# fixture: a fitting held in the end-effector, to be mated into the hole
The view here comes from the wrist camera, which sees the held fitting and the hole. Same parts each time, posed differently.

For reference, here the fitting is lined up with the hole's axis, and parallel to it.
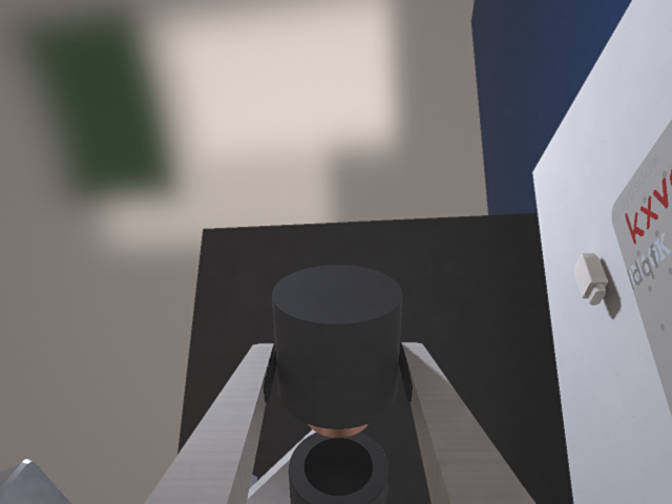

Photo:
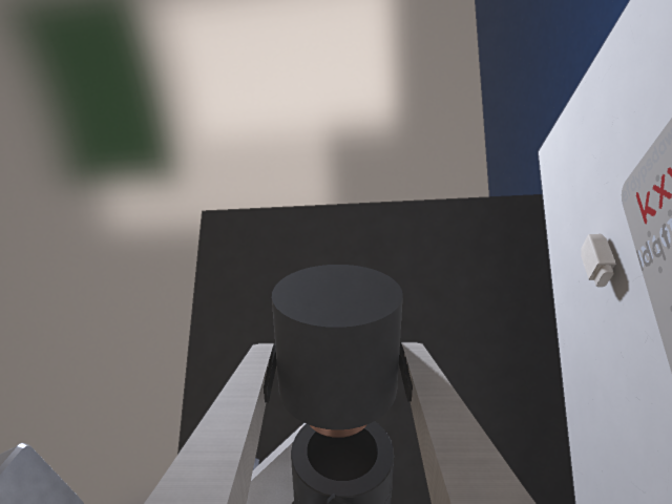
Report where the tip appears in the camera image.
(338, 411)
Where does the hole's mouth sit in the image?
(342, 449)
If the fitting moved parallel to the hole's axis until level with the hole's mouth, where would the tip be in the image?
(338, 443)
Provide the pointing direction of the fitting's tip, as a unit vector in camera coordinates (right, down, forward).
[0.01, 0.92, 0.39]

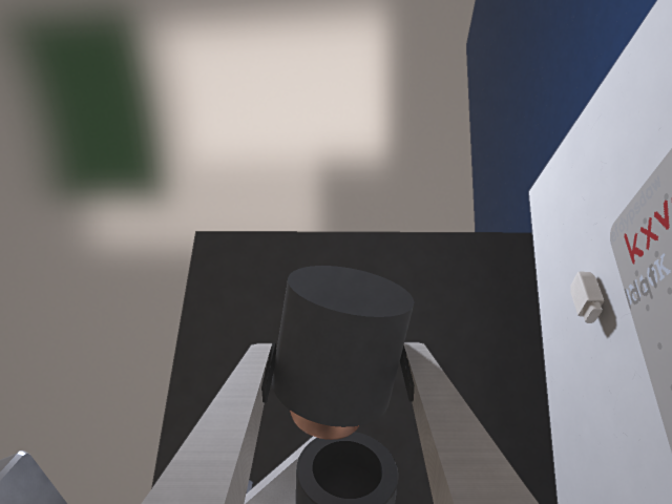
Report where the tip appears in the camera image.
(325, 415)
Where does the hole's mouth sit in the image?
(347, 467)
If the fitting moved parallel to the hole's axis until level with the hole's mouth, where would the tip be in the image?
(322, 467)
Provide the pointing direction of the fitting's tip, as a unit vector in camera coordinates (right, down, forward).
[-0.18, 0.95, 0.27]

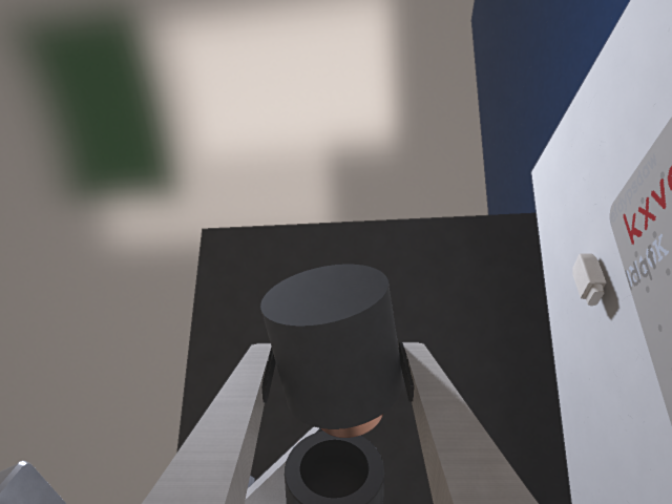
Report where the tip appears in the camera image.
(350, 411)
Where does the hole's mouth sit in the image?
(334, 466)
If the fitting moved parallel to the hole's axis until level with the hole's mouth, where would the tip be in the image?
(349, 466)
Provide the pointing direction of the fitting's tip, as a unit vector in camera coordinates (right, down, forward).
[0.18, 0.92, 0.35]

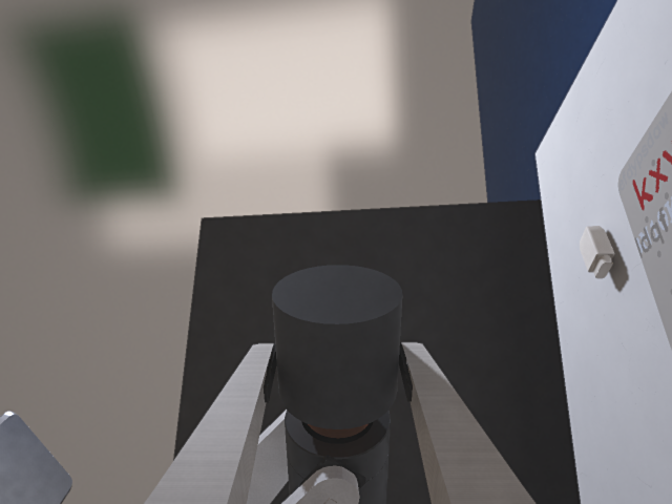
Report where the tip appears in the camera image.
(338, 412)
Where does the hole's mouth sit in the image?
(337, 415)
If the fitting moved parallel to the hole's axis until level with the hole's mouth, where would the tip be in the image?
(338, 415)
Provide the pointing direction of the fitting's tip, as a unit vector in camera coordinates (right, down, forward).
[0.01, 0.93, 0.36]

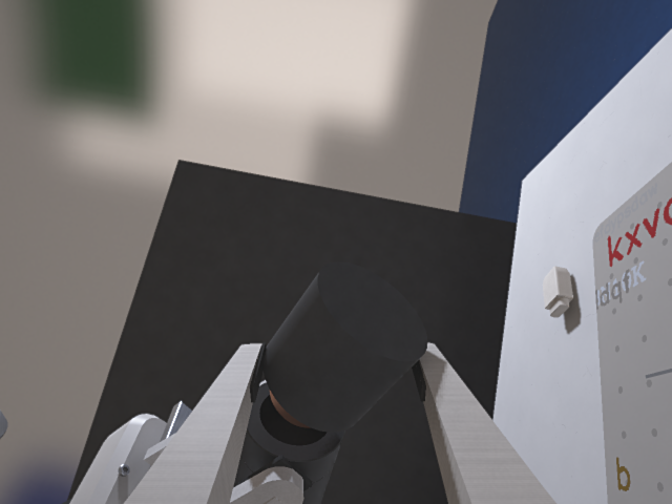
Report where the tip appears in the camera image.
(299, 397)
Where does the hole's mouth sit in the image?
(295, 414)
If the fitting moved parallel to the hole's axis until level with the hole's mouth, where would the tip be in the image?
(295, 410)
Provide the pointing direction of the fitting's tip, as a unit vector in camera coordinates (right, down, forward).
[-0.52, 0.73, 0.44]

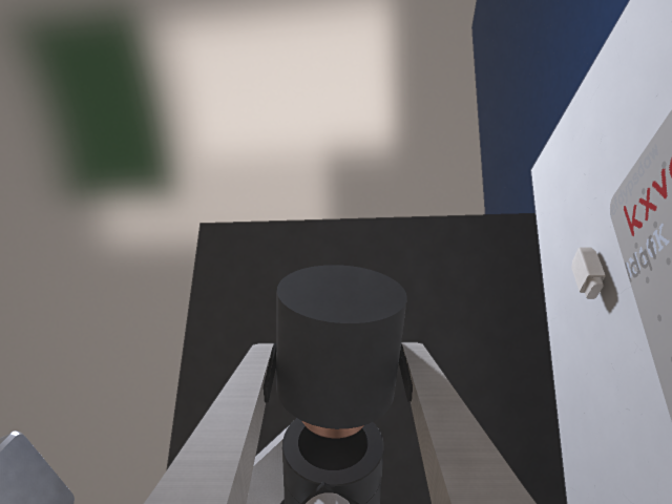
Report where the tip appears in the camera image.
(333, 412)
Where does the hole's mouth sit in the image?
(333, 441)
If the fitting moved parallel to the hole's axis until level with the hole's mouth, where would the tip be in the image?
(333, 445)
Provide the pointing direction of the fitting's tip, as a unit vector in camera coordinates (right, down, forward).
[-0.06, 0.93, 0.36]

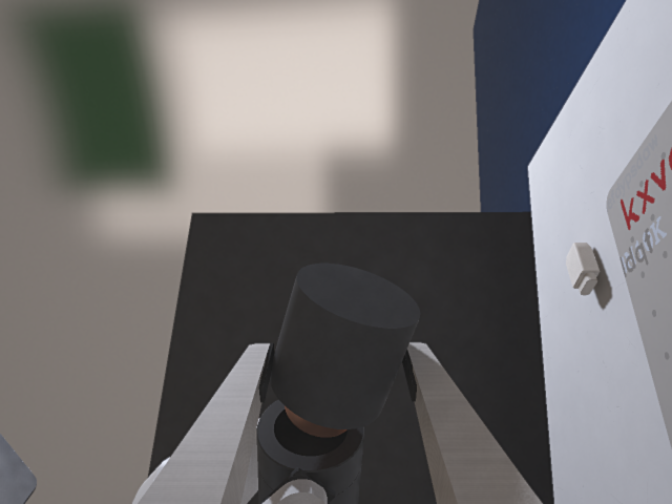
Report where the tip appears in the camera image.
(317, 411)
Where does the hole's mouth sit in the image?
(311, 426)
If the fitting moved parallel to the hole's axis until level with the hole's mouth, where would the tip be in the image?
(317, 421)
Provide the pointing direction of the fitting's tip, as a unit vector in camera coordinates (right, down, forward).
[-0.28, 0.90, 0.33]
